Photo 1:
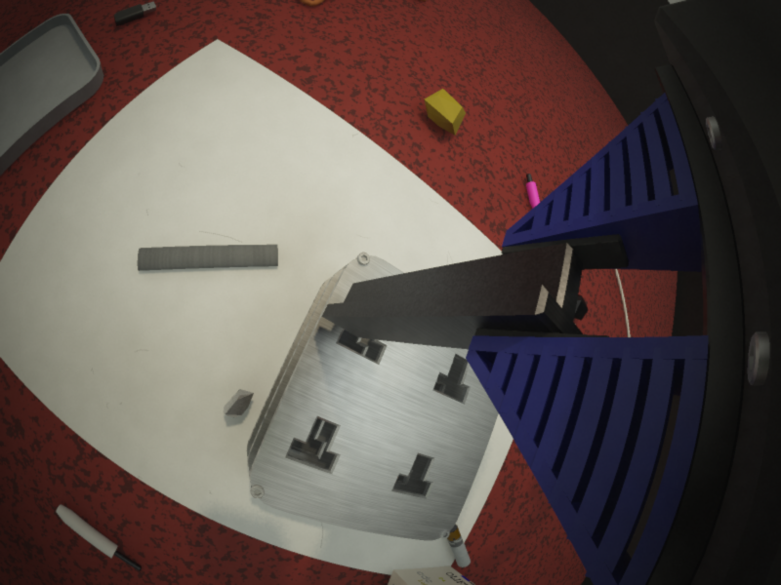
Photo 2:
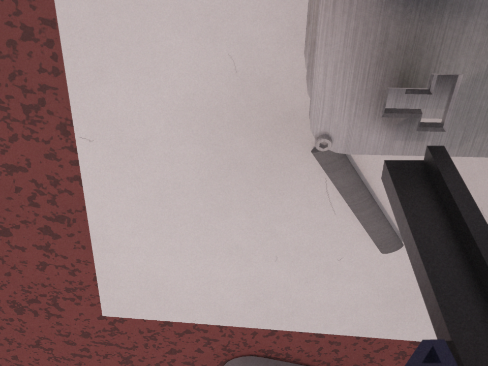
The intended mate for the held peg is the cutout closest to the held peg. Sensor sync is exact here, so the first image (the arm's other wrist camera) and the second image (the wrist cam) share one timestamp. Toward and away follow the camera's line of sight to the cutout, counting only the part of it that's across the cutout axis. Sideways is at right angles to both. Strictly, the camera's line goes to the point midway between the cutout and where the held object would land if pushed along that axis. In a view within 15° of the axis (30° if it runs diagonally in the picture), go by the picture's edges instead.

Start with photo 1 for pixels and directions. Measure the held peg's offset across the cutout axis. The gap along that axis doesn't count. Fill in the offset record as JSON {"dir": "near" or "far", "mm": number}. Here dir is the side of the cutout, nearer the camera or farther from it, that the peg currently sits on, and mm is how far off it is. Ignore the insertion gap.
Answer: {"dir": "near", "mm": 10.9}
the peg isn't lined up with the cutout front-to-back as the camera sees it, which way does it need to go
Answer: back, away from the camera
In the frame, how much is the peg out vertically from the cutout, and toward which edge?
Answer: 12.1 mm, toward the top edge
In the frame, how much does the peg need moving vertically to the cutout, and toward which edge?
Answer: 12.1 mm, toward the bottom edge
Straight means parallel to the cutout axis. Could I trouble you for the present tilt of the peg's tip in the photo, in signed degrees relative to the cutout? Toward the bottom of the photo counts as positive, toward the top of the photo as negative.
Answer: -7°
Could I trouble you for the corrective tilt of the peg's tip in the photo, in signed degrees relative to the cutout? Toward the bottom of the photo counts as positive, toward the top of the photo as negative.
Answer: +7°
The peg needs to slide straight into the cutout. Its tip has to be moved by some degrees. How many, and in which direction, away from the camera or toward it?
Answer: 5 degrees, away from the camera.
